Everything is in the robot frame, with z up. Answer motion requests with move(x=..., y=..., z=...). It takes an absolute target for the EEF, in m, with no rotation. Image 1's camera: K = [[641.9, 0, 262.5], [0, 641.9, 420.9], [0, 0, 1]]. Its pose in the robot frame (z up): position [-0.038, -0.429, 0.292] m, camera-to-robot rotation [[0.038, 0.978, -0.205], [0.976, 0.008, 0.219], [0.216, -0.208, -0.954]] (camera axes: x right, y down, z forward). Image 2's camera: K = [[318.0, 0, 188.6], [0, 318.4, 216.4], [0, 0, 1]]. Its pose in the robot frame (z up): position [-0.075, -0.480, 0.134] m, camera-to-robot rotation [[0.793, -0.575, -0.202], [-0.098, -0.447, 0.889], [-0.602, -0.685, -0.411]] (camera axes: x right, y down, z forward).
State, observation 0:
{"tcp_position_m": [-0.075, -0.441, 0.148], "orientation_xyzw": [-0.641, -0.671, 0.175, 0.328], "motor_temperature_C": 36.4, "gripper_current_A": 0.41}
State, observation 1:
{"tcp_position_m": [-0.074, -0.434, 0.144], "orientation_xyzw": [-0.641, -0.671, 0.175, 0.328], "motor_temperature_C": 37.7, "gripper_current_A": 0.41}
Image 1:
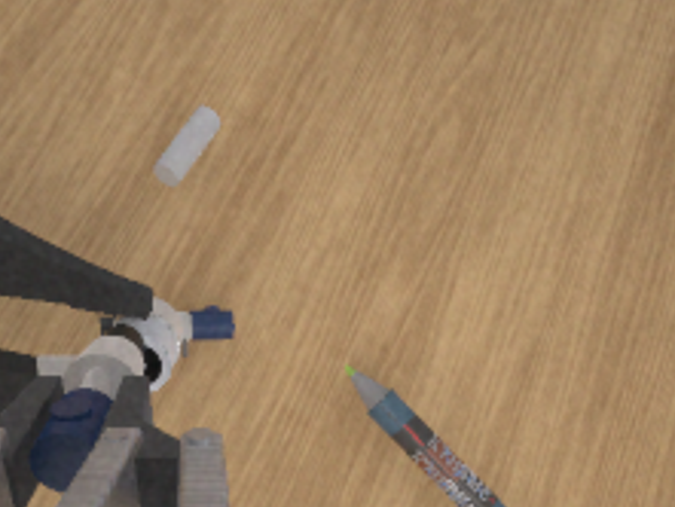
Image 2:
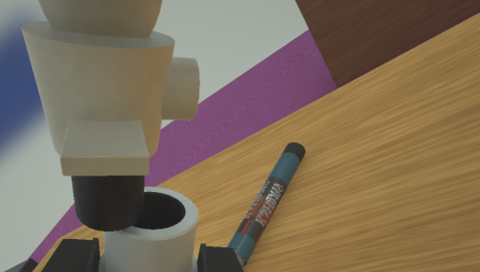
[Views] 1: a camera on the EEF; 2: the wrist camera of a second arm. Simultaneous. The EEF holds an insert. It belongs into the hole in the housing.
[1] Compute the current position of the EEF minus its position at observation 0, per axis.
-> [0.001, 0.007, -0.004]
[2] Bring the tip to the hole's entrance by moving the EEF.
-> move(x=-0.069, y=-0.430, z=0.138)
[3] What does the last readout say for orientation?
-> [-0.641, -0.671, 0.175, 0.328]
